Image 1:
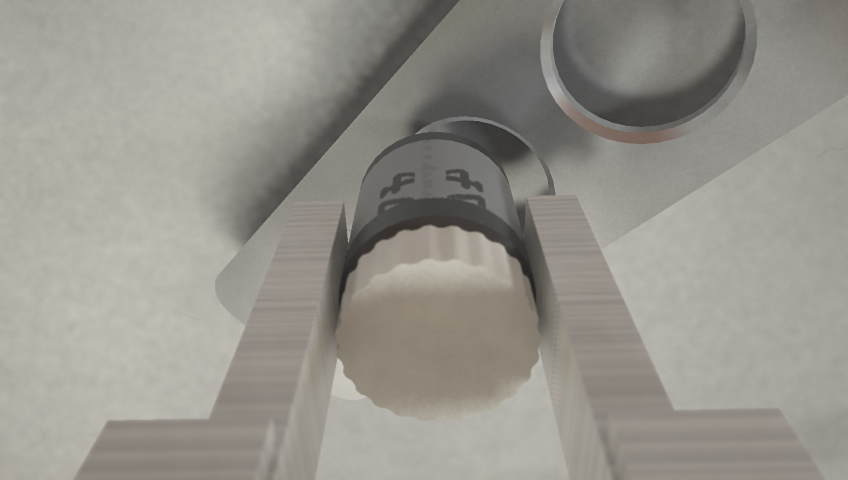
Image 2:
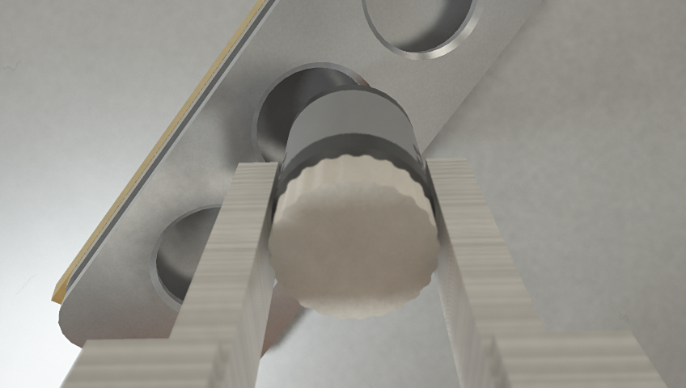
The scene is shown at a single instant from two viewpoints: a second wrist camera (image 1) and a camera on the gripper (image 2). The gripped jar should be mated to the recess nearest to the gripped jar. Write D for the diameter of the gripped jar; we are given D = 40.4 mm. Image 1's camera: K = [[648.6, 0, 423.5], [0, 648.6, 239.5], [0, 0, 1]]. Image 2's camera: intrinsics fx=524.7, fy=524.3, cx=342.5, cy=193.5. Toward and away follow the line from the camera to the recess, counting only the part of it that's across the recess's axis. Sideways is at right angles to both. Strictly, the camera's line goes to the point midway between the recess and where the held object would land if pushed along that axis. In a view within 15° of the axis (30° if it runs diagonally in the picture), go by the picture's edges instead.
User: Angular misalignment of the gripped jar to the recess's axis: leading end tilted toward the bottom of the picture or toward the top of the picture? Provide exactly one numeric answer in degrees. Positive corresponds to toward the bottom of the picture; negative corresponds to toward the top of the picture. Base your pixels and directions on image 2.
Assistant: -7.0
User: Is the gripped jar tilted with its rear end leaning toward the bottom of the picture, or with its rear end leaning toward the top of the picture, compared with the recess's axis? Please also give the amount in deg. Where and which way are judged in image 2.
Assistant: down, 7.0°
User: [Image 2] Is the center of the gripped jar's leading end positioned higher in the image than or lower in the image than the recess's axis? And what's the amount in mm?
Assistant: lower, 1.8 mm
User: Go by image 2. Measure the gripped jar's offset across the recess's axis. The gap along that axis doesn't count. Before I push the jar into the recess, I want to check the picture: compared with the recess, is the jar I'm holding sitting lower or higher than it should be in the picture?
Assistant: lower
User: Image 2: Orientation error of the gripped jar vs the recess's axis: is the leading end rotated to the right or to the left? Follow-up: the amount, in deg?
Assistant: right, 18.3°
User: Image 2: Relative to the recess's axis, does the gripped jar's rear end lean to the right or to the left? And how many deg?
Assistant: left, 18.3°
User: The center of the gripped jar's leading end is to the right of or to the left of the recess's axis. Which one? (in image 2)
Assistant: right
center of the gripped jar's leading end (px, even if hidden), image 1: (434, 200)
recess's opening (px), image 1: (473, 192)
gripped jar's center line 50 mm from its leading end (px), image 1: (437, 310)
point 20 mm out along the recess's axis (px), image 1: (452, 232)
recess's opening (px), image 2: (319, 131)
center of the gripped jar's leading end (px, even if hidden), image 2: (351, 142)
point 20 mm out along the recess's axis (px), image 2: (337, 148)
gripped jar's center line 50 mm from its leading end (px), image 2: (353, 227)
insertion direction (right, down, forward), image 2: [-0.31, -0.37, 0.88]
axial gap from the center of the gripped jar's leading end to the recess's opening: 10.1 mm
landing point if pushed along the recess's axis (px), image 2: (341, 134)
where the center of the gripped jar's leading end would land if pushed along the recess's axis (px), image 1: (446, 181)
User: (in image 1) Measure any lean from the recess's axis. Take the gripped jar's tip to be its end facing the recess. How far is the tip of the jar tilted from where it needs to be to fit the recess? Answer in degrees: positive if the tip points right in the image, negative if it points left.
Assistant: -14.1°
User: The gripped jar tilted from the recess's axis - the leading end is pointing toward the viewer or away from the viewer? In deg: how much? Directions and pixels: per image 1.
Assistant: away, 13.9°
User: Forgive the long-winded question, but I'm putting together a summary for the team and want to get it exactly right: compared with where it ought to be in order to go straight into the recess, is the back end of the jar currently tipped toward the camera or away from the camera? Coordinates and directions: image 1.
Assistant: Toward
